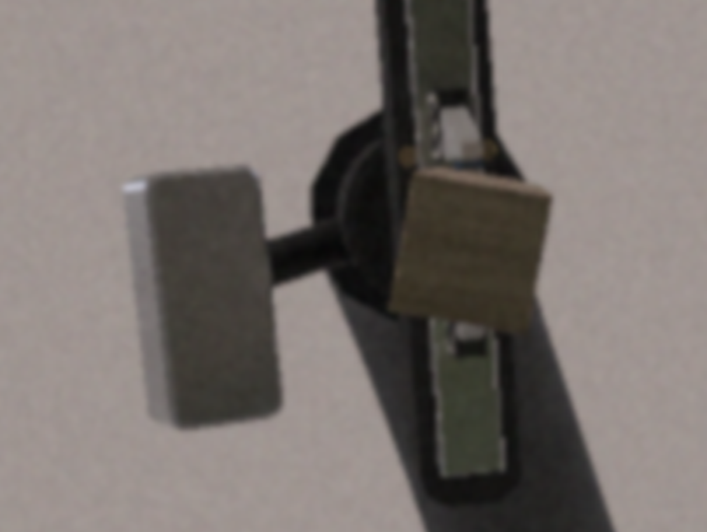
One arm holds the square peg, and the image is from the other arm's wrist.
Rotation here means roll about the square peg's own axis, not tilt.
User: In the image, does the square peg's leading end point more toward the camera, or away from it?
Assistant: Toward
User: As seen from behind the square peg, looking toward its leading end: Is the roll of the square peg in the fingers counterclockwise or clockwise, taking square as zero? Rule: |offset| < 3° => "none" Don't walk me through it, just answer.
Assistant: Counterclockwise
